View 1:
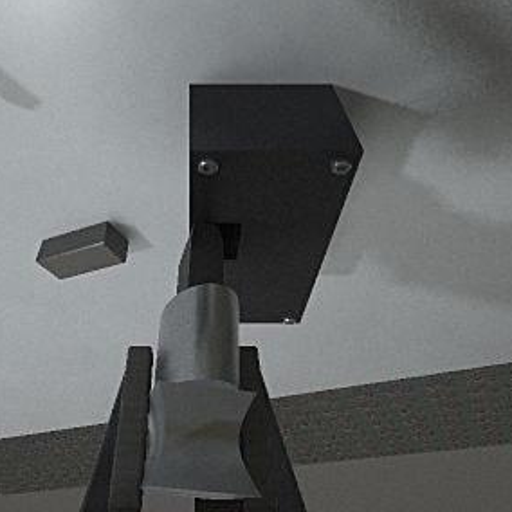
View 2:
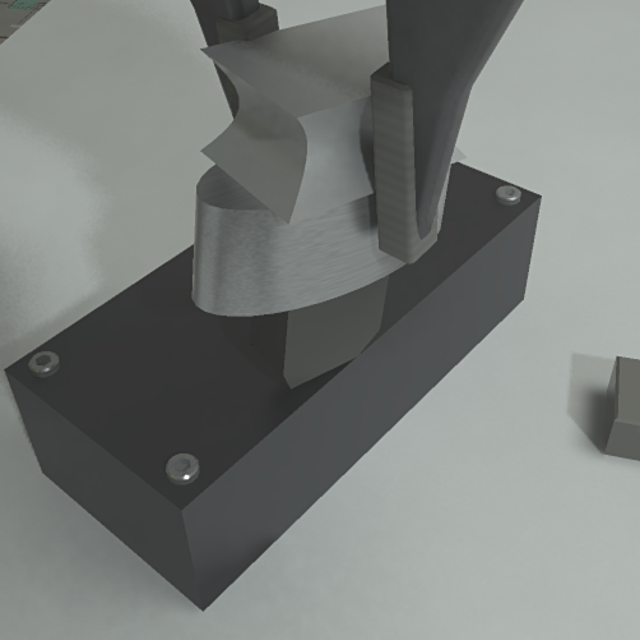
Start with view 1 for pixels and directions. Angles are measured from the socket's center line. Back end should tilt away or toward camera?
toward
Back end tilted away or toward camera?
away
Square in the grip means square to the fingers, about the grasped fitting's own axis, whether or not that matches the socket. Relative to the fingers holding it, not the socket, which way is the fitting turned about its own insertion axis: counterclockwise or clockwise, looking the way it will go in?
Clockwise
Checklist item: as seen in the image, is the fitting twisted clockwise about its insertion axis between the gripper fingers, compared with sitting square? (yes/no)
Yes
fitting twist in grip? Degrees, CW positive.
+11.4°
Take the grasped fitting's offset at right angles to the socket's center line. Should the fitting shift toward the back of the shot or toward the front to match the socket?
Toward the back
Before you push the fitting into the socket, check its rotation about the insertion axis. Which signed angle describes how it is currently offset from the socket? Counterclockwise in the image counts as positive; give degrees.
-11.5°
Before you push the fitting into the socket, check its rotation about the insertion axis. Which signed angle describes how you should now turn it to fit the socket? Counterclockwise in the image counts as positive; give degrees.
+11.5°
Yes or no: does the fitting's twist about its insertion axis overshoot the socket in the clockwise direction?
Yes
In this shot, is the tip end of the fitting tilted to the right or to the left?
It's tilted to the right.
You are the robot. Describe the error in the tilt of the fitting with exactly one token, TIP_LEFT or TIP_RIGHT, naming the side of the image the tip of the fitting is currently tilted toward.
TIP_RIGHT
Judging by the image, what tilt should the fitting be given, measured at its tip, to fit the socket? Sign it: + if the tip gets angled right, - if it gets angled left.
-3.7°
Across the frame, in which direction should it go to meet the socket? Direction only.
right
